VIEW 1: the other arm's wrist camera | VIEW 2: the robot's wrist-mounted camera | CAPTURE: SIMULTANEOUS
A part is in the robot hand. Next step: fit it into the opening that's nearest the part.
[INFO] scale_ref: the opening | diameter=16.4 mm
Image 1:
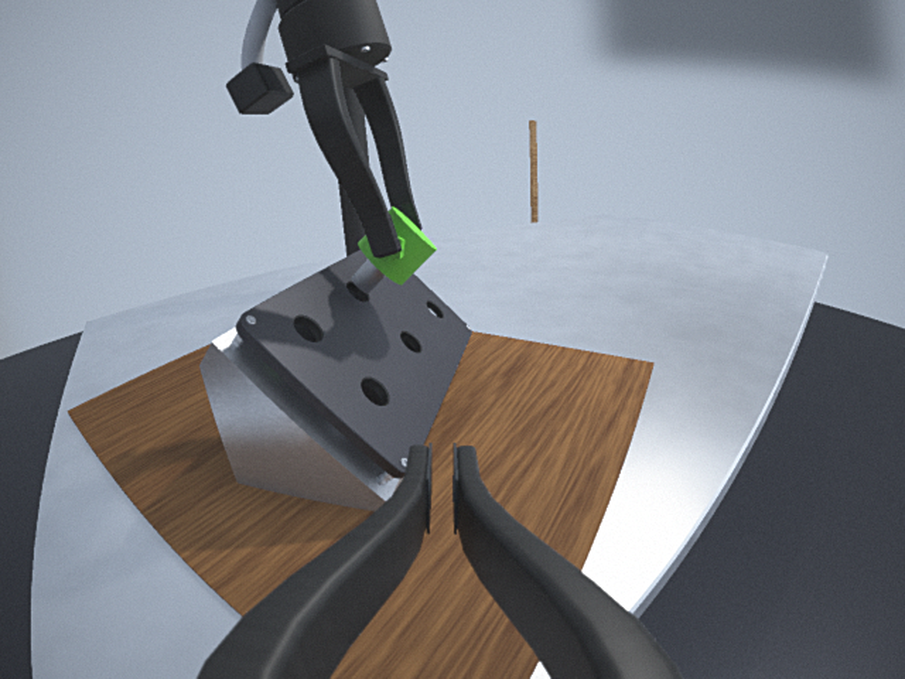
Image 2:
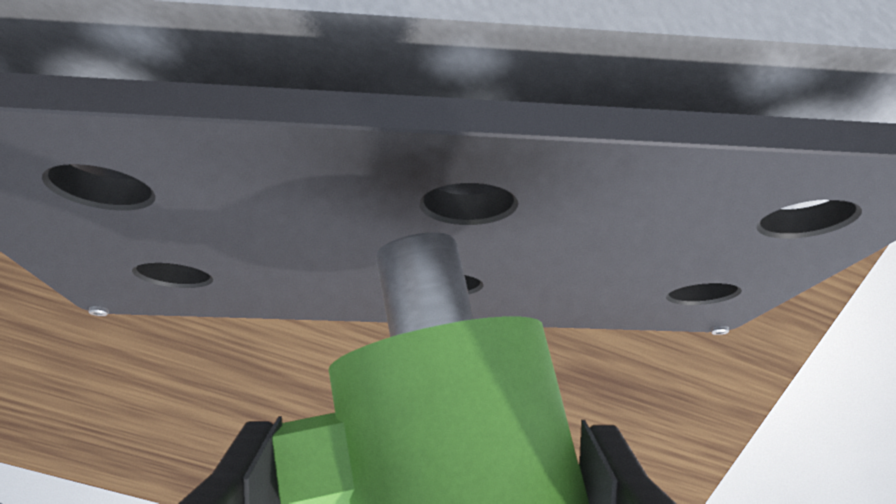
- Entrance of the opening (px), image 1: x=358, y=291
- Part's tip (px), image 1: x=359, y=285
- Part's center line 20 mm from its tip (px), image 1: x=382, y=261
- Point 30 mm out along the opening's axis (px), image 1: x=387, y=257
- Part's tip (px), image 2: x=415, y=248
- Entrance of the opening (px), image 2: x=468, y=205
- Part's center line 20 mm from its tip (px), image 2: x=438, y=359
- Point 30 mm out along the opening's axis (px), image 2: x=469, y=369
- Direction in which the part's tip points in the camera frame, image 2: [-0.21, -0.93, 0.32]
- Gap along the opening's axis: 8.9 mm
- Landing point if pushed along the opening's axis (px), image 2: x=416, y=201
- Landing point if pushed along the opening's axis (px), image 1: x=351, y=295

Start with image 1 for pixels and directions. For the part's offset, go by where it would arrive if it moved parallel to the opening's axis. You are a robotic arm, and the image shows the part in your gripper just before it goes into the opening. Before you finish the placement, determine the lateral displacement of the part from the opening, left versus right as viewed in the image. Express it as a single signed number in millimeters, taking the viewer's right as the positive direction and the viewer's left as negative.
-1.6 mm

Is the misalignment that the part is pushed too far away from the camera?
No

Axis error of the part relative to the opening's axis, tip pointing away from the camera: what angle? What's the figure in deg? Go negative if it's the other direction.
-12

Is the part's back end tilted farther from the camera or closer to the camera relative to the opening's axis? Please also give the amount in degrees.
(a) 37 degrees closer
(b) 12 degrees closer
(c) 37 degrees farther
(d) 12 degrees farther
d

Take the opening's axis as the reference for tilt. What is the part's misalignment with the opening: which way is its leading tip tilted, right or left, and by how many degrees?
Left, 3 degrees
